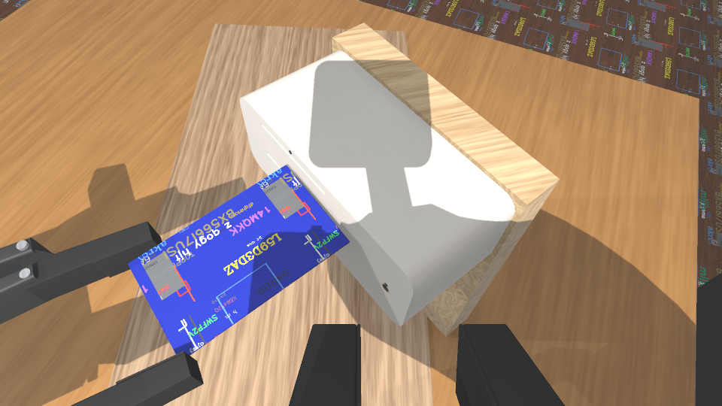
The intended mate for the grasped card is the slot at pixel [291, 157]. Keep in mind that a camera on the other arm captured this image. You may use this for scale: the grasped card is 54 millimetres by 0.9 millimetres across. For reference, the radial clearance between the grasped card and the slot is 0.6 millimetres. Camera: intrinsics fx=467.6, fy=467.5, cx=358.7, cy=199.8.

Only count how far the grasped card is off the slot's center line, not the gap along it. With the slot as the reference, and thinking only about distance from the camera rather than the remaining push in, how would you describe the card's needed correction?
Further from the camera
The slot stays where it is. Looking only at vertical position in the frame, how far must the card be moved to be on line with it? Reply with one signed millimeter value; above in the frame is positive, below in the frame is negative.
+24.6 mm
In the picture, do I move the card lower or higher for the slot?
Move it higher in the picture.
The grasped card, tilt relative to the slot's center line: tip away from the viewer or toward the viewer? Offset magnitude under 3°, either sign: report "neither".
Toward
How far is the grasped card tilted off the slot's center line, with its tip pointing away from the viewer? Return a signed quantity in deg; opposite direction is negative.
-7
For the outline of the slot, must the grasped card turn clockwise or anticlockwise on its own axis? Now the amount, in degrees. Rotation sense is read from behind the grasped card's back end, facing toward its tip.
0°
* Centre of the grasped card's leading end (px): (316, 201)
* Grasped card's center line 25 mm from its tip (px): (272, 230)
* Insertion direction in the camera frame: [0.78, -0.50, 0.37]
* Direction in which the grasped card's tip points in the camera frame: [0.80, -0.54, 0.26]
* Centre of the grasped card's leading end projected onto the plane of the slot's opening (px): (321, 198)
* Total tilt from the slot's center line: 7°
